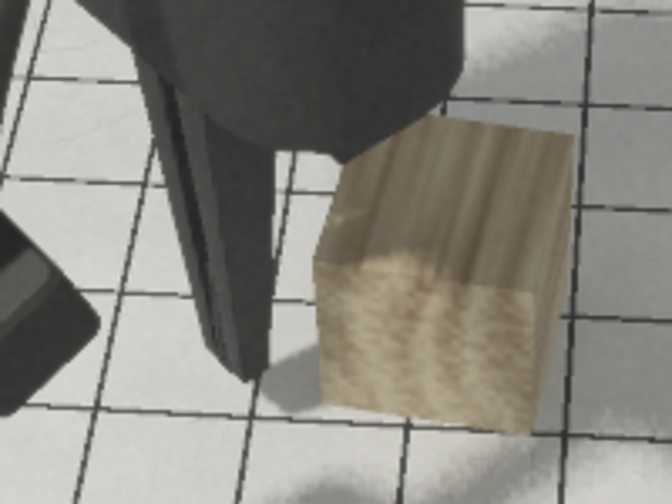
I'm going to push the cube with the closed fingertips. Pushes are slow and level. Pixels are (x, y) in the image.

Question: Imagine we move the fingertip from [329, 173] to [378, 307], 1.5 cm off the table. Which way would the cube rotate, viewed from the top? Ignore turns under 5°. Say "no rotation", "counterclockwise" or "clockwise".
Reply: counterclockwise

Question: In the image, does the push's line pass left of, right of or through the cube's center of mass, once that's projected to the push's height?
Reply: Left of it

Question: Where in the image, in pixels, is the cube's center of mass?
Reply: [446, 270]

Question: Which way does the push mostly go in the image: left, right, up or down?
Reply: down
